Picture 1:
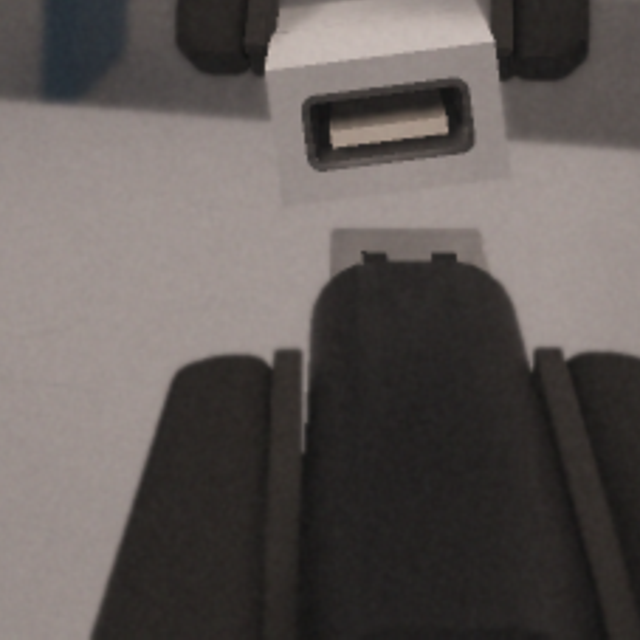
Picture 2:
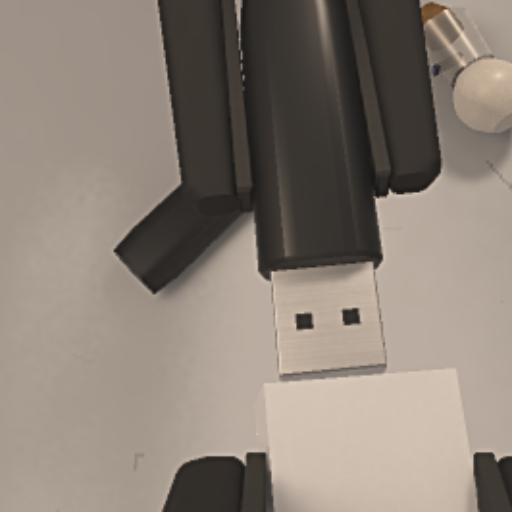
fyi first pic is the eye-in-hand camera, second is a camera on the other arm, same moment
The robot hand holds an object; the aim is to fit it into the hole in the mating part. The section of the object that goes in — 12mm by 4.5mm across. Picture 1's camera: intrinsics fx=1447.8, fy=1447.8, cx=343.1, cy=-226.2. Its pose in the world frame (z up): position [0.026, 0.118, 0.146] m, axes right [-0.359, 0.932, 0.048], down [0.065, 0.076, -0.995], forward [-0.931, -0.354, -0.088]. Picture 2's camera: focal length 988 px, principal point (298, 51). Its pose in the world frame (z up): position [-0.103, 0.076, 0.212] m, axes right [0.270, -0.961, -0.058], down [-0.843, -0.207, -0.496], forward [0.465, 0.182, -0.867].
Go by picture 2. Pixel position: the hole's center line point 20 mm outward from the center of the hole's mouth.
(329, 199)

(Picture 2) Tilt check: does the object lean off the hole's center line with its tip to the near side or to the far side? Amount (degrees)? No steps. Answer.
1° to the near side

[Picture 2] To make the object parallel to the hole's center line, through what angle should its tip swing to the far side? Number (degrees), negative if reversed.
+1

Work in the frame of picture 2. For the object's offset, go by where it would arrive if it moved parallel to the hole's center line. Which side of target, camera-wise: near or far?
Far.

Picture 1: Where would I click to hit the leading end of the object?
(405, 255)

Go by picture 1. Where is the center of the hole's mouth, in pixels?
(388, 124)

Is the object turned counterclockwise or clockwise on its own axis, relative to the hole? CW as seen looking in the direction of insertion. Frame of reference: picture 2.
Clockwise

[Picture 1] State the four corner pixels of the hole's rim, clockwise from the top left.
(308, 104), (460, 84), (468, 144), (316, 164)

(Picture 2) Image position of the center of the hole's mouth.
(351, 386)

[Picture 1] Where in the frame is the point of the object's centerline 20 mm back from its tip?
(419, 377)

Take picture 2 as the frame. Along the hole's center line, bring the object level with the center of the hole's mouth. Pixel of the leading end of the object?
(336, 402)

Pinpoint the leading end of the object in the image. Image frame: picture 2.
(333, 375)

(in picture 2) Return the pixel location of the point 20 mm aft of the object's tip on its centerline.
(314, 205)

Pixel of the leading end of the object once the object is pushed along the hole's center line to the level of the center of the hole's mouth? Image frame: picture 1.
(403, 241)

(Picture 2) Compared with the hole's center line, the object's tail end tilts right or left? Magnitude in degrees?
0°

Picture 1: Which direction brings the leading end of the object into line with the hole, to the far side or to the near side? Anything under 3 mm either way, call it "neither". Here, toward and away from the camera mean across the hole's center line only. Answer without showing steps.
Near side

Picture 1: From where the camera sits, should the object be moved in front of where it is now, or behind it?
in front
